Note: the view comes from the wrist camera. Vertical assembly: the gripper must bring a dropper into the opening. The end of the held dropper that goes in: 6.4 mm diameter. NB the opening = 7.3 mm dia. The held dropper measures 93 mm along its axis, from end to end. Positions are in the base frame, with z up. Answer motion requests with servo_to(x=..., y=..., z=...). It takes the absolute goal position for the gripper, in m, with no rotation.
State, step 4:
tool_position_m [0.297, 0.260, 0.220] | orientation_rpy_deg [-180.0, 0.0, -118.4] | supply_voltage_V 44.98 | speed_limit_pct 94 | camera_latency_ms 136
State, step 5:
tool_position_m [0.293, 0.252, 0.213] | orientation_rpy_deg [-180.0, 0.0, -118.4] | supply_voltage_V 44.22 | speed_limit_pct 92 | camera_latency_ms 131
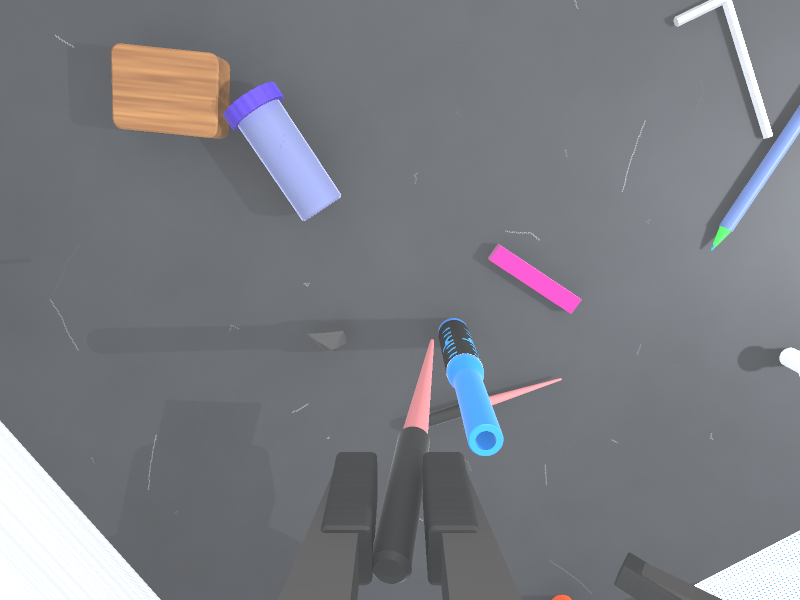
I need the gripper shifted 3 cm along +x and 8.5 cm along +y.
servo_to(x=0.323, y=0.337, z=0.213)
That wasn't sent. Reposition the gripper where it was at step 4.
servo_to(x=0.297, y=0.260, z=0.220)
